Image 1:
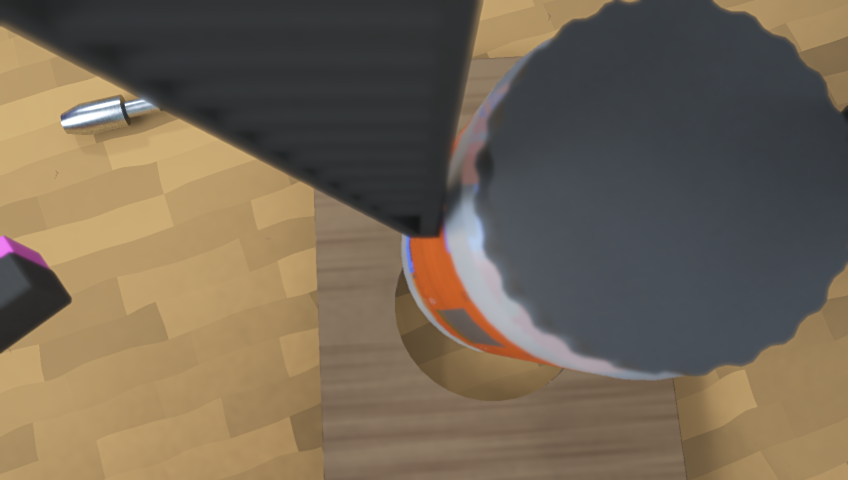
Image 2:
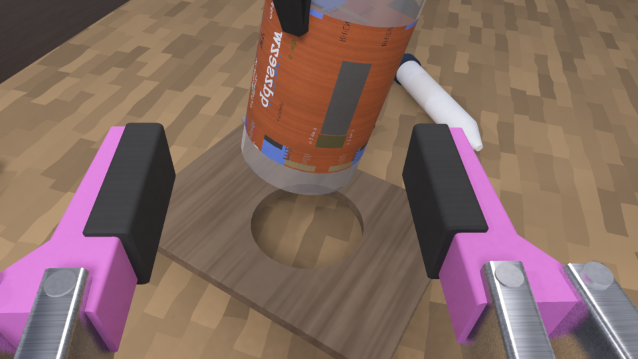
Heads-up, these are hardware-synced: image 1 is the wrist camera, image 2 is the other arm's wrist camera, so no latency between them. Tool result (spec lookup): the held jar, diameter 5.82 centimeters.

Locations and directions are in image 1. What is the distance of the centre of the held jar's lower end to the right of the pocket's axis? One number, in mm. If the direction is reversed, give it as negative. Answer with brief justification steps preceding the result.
Bottom at (504, 249), pocket at (490, 303)
Gap along the axis ≈ 46.2 mm
Pushed straight in, it lands at (488, 284)
Its miss has a component of 1.3 px left
Scale that way ≈ 3.02 px/mm
Offset = 1.3 / 3.02 = 0.4 mm
=> -0.4

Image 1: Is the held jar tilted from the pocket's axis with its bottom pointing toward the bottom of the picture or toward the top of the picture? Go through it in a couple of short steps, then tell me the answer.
Bottom at (504, 249)
50 mm back along its center line: (552, 230)
If it were straight, that would be at (529, 194)
The difference has a component of 35.3 px toward the bottom of the picture
At about 4.32 px/mm, that's 35.3 / 4.32 = 8.2 mm
Its tail end leans asin(8.2 / 50) = 9° that way, so its bottom points toward the top of the picture
=> Up

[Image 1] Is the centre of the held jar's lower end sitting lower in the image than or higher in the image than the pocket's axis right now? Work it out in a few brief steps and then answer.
Bottom at (504, 249), pocket at (490, 303)
Gap along the axis ≈ 46.2 mm
Pushed straight in, it lands at (488, 284)
Its miss has a component of 19.7 px toward the top of the picture
Scale that way ≈ 2.97 px/mm
Offset = 19.7 / 2.97 = 6.6 mm
=> Higher

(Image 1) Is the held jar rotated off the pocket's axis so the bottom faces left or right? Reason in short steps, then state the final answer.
Bottom at (504, 249)
50 mm back along its center line: (552, 230)
If it were straight, that would be at (529, 194)
The difference has a component of 22.3 px right
At about 4.5 px/mm, that's 22.3 / 4.5 = 5.0 mm
Its tail end leans asin(5.0 / 50) = 6° that way, so its bottom points left
=> Left
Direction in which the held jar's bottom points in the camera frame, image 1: [-0.11, 0.09, 0.99]
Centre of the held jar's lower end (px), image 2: (299, 155)
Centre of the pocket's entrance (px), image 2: (307, 222)
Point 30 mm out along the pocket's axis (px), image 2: (309, 183)
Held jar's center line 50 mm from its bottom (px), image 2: (324, 68)
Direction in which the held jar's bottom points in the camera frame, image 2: [-0.24, 0.71, 0.66]
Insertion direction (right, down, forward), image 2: [-0.05, 0.74, 0.67]
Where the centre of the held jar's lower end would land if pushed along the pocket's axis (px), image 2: (297, 217)
